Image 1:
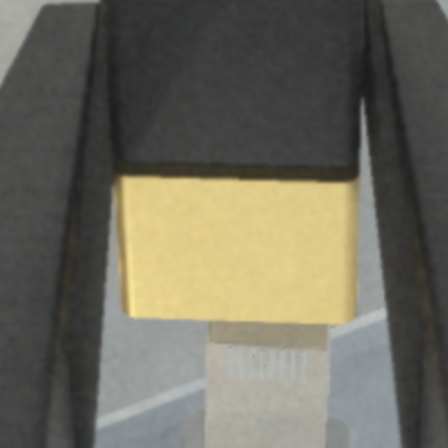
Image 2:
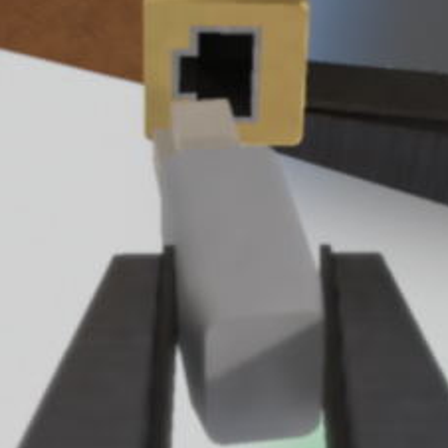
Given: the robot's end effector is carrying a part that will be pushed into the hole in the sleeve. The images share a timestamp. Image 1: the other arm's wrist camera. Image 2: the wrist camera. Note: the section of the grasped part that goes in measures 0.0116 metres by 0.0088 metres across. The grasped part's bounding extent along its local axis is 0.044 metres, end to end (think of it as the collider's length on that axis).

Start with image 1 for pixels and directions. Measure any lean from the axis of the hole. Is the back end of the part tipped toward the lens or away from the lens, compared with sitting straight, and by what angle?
Toward the lens, 9°
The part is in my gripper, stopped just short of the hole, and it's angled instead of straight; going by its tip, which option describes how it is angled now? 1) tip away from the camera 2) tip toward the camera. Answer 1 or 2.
1
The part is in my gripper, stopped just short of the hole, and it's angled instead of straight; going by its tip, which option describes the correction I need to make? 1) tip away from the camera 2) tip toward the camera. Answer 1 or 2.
2
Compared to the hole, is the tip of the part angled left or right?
Right.
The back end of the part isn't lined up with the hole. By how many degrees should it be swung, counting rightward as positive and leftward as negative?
+2°
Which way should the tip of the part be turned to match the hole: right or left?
Left
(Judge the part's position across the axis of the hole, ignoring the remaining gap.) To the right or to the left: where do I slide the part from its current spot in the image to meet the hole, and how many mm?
To the left, 2 mm
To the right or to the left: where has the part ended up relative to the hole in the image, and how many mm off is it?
To the right, 2 mm
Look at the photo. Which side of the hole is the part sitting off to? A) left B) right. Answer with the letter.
B
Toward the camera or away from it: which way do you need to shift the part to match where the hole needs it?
Toward
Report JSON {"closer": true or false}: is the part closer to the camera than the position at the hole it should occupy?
{"closer": false}
